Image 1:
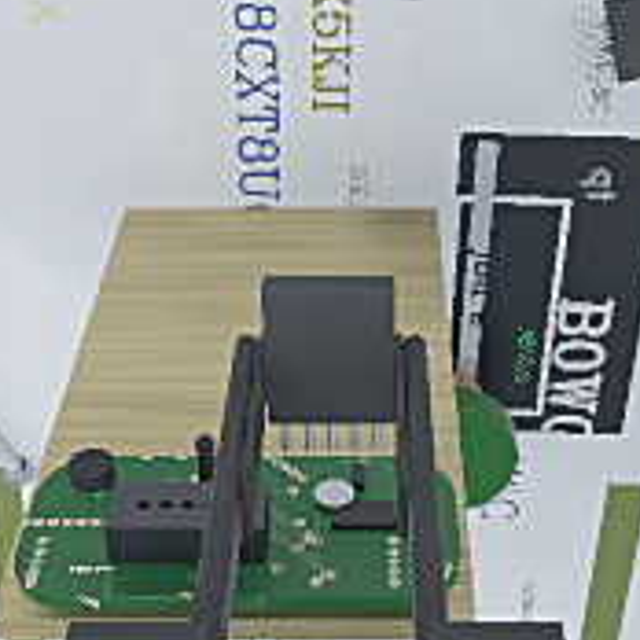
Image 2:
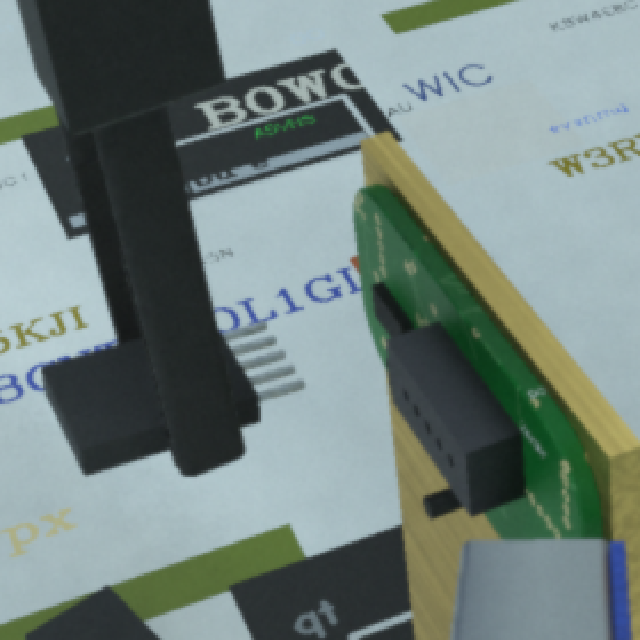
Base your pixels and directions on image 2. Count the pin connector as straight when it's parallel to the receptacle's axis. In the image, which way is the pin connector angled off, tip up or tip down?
Tip down
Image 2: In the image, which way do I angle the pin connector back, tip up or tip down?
Tip up
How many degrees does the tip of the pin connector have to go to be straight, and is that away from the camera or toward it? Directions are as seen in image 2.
2.3°, toward the camera
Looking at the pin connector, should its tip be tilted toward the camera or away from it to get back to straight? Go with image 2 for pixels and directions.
toward
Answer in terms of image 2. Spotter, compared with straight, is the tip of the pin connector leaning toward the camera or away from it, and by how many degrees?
Away from the camera, 2.3°
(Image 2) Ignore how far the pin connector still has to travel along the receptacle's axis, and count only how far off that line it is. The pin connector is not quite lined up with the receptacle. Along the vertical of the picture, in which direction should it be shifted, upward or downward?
Downward
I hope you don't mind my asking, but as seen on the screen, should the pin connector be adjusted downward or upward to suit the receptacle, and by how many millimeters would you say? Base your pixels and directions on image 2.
Downward, 15.3 mm
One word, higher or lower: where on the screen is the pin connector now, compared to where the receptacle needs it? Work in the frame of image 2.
higher
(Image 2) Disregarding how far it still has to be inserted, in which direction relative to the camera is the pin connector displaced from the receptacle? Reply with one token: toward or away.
away
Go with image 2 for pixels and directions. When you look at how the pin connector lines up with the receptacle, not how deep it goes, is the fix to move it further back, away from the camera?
No
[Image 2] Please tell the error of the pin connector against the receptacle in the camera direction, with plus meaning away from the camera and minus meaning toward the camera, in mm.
+17.2 mm
